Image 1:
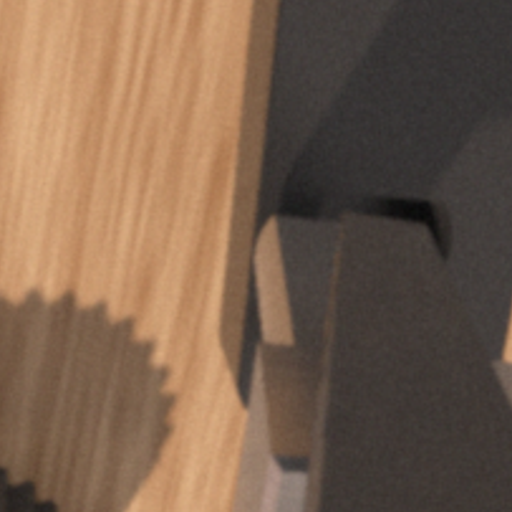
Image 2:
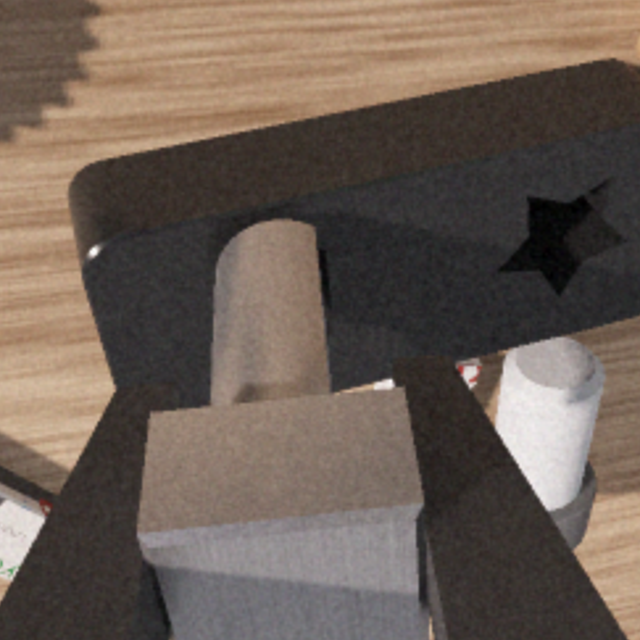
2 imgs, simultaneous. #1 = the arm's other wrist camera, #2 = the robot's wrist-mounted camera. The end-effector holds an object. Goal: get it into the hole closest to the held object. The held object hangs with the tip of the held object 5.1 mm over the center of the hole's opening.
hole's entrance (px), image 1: (382, 240)
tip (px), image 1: (326, 257)
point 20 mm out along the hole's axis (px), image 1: (423, 285)
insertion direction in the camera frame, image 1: [-0.30, -0.38, 0.88]
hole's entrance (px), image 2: (291, 302)
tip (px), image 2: (282, 277)
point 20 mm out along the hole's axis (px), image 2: (326, 387)
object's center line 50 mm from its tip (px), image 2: (293, 536)
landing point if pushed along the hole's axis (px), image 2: (274, 257)
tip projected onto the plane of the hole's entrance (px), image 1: (318, 246)
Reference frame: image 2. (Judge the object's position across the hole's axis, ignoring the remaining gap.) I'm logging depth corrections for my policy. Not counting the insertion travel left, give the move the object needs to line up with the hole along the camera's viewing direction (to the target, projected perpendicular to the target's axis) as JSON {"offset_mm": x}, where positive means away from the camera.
{"offset_mm": 9.3}
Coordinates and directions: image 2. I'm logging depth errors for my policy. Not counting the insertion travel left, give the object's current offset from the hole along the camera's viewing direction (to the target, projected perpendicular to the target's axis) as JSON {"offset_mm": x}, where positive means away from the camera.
{"offset_mm": -9.3}
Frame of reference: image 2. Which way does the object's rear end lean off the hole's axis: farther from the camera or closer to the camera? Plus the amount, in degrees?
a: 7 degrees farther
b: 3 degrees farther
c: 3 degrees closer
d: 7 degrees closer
d
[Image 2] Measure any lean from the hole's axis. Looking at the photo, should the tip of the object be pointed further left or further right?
It should be pointed further left.
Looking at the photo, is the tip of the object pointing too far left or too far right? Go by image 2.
It's pointing too far right.
